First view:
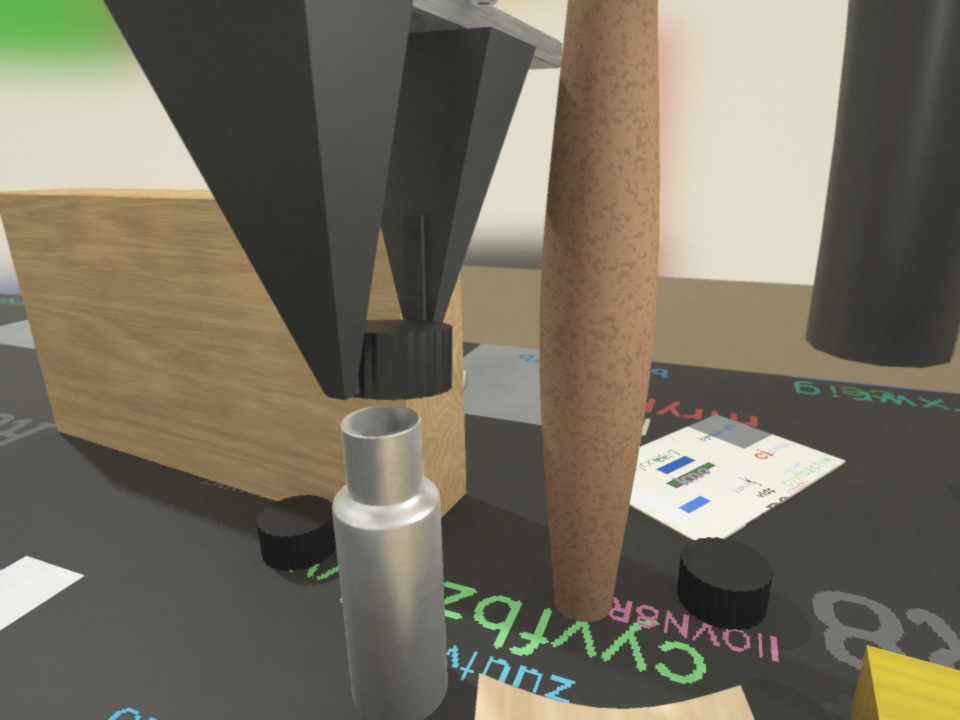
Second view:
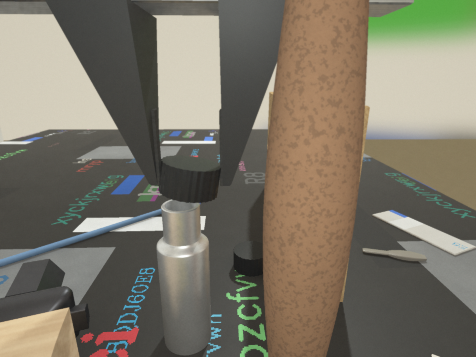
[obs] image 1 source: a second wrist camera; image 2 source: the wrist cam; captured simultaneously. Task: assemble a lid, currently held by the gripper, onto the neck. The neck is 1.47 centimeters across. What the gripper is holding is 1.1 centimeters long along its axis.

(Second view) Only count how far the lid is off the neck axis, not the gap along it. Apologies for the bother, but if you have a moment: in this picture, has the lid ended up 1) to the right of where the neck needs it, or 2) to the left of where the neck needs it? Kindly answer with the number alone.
1

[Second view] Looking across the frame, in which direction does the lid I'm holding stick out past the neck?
To the right.

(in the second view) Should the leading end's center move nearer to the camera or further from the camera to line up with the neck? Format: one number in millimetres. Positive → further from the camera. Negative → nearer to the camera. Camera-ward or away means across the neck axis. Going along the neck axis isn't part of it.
2

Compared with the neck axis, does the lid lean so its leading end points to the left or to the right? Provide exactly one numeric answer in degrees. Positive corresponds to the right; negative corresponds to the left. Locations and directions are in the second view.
-9
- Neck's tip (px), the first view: [380, 419]
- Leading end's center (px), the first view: [393, 386]
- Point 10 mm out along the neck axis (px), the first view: [377, 369]
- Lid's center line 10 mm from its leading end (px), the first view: [393, 333]
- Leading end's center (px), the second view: [188, 192]
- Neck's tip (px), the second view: [180, 204]
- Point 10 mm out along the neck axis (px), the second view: [179, 180]
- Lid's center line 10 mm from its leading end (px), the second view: [191, 166]
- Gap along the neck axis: 6 mm
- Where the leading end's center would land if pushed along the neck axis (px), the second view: [189, 205]
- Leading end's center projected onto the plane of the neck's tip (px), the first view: [395, 414]

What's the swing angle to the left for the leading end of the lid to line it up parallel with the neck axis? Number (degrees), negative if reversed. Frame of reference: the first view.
-3

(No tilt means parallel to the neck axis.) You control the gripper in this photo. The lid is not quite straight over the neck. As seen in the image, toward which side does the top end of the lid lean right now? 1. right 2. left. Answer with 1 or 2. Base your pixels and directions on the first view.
1

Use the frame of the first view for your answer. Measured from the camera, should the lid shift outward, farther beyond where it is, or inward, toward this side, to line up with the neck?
Inward
